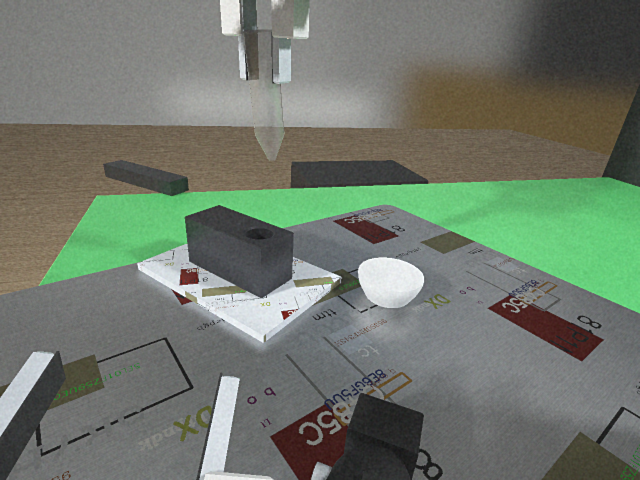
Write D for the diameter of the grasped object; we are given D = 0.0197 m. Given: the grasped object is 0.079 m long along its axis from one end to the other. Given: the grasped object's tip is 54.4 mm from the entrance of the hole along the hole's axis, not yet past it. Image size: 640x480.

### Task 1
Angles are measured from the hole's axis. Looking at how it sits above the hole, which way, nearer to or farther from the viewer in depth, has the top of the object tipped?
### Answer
Toward the viewer
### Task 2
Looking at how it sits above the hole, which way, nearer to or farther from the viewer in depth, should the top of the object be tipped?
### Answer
Away from the viewer
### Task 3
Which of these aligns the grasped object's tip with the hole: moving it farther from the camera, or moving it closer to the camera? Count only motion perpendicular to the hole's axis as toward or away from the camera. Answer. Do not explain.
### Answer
Closer
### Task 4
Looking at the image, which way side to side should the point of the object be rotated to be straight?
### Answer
Left
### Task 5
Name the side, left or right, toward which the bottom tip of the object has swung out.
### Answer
right
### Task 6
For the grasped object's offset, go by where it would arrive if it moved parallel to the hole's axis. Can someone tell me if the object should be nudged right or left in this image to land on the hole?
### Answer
It should be nudged left.
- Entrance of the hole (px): (259, 232)
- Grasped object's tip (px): (272, 159)
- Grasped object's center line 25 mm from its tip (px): (268, 123)
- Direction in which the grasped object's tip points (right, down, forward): [0.02, 0.83, 0.56]
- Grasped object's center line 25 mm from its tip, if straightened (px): (272, 122)
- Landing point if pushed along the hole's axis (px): (271, 229)
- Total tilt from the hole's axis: 9 degrees
